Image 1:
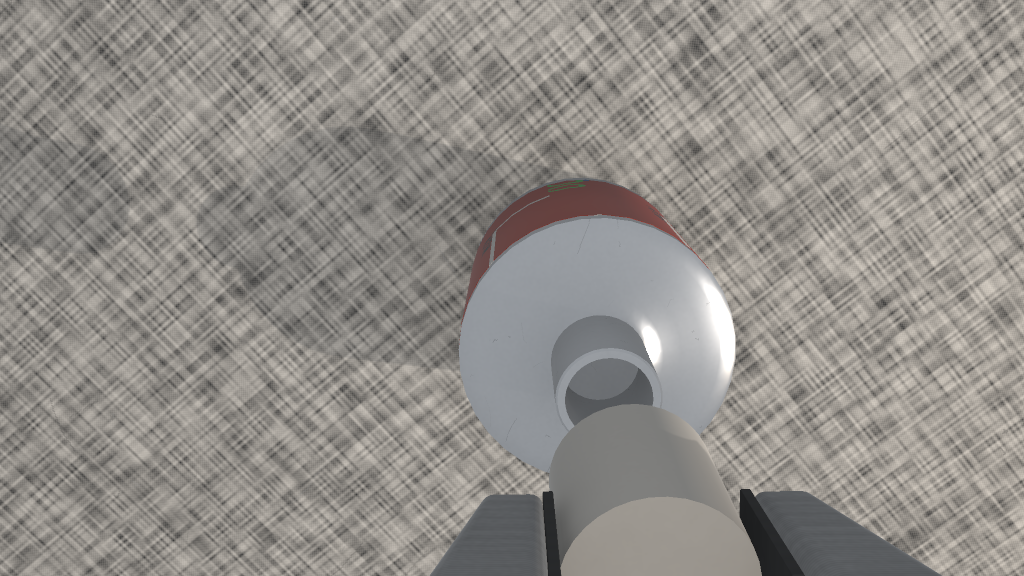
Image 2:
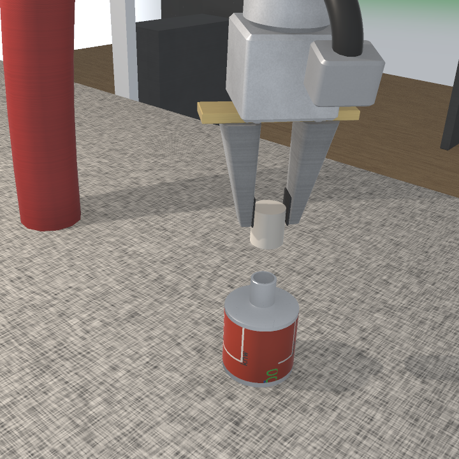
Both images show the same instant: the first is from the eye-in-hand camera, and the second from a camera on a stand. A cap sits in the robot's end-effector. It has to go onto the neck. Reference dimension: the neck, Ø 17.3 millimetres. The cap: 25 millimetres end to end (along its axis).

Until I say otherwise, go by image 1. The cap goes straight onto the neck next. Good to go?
Yes. It's lined up and straight, so guide it straight on.
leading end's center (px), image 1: (630,479)
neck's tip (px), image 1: (609,399)
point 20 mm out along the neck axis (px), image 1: (623,454)
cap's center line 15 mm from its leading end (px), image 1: (646,540)
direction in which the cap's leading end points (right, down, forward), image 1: [0.00, -0.26, 0.96]
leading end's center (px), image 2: (266,241)
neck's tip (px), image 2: (263,277)
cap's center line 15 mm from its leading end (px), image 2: (268,220)
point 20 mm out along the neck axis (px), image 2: (265,251)
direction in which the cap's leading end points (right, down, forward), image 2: [-0.03, 0.88, 0.47]
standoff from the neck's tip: 28 mm
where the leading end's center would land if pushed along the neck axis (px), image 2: (263,277)
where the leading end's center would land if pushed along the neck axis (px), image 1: (609,399)
